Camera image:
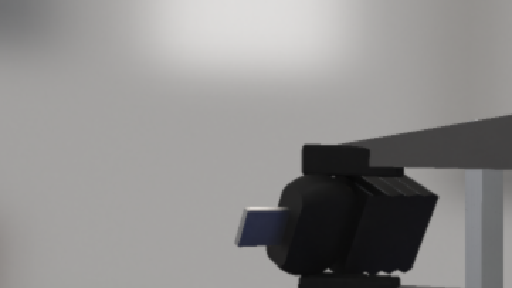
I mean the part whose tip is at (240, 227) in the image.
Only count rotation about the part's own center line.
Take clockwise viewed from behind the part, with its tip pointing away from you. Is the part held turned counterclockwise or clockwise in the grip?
Counterclockwise
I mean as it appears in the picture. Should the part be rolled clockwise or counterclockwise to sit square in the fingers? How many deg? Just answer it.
24° counterclockwise
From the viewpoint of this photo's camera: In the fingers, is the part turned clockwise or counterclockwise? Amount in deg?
24° clockwise
